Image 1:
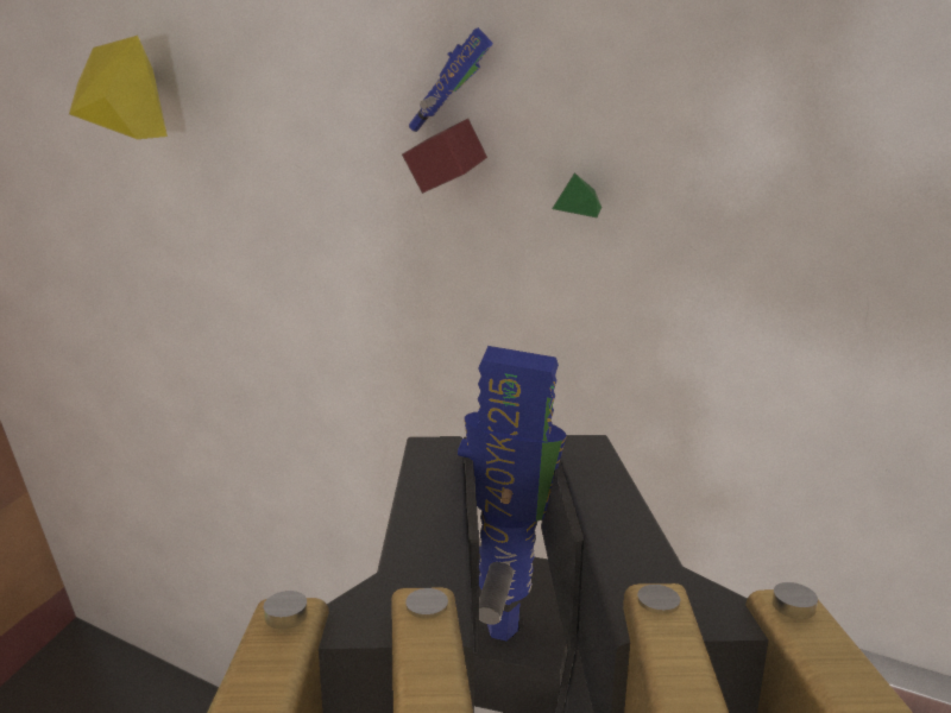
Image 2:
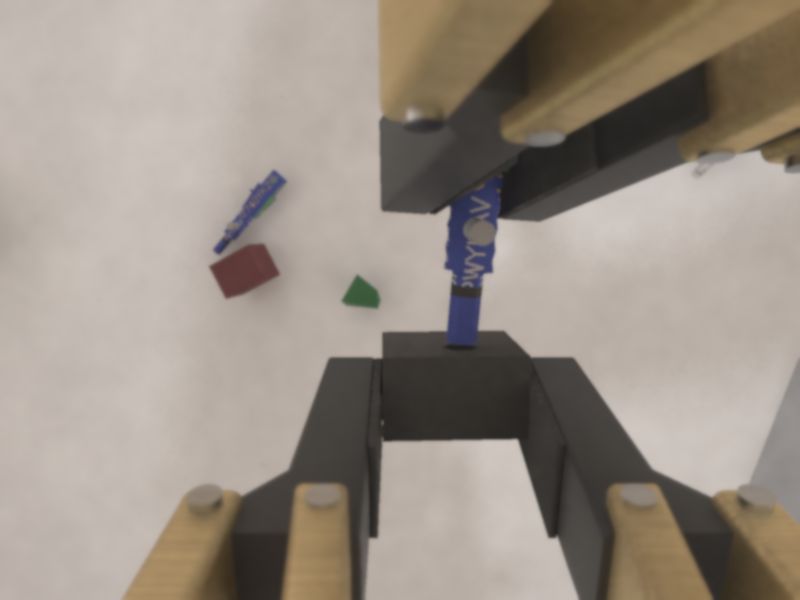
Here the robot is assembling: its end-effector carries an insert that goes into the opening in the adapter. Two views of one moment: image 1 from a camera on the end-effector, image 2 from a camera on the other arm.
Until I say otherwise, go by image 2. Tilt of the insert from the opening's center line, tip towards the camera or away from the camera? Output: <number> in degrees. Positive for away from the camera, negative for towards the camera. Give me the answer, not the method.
+2

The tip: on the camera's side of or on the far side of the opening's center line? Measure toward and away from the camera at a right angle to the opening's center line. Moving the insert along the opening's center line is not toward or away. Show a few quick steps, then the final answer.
Image 2: tip at (461, 341), opening at (460, 346)
Image 1: tip at (502, 628), opening at (506, 621)
Let g be the gap along the axis, d the offset away from image 2's camera, and s the offset to the right in image 2
s ≈ 0.3 mm
In image 2 it looks 1.0 mm out along the axis: 0.98 g + 0.2 d = 1.0
In image 1 it looks -1.1 mm out along the axis: 0.62 g + 0.73 d - 0.3 s = -1.1
Solving: g = 1.6 mm, d = -2.7 mm
Final answer: camera's side

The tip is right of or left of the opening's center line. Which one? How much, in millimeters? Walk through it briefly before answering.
Tip at (461, 341), opening at (460, 346)
Gap along the axis ≈ 1.6 mm
Pushed straight in, it lands at (461, 349)
Its miss has a component of 1.4 px right
Scale that way ≈ 5.15 px/mm
Offset = 1.4 / 5.15 = 0.3 mm
Final answer: right, 0.3 mm

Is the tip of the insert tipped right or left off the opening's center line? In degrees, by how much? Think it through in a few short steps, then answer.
Tip at (461, 341)
20 mm back along its center line: (471, 238)
If it were straight, that would be at (462, 237)
The difference has a component of 9.3 px right
At about 5.34 px/mm, that's 9.3 / 5.34 = 1.7 mm
Its tail end leans asin(1.7 / 20) = 5° that way, so its tip points left
Final answer: left, 5°
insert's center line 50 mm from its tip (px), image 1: (514, 430)
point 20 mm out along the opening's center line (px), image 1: (502, 549)
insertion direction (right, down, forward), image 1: [0.05, 0.83, 0.55]
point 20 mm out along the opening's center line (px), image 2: (460, 245)
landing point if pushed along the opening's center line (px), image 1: (502, 633)

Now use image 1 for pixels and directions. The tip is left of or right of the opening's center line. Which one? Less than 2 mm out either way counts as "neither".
neither
